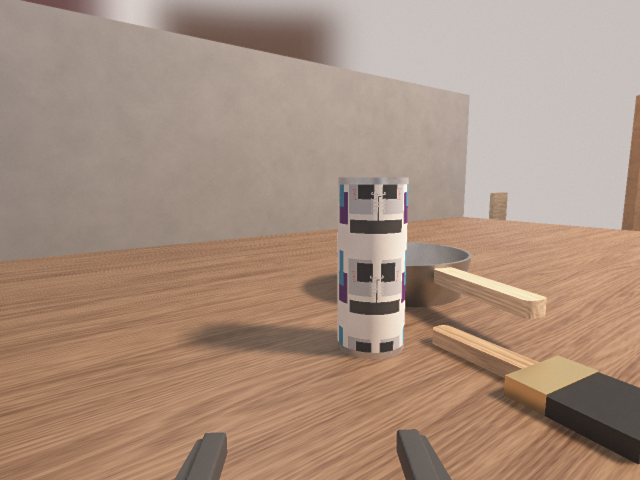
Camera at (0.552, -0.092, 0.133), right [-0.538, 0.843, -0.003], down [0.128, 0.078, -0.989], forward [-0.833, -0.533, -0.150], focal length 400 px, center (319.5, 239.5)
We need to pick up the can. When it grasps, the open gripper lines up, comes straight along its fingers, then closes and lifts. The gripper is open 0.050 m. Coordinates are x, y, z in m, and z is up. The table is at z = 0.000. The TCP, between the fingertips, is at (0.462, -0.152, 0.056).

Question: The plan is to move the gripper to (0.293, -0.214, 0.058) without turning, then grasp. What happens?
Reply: A finger catches its edge, and pushes it aside.

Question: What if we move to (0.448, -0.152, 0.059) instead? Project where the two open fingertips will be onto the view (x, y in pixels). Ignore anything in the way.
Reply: (258, 412) and (412, 409)

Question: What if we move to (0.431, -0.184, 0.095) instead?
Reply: (223, 277) and (352, 276)
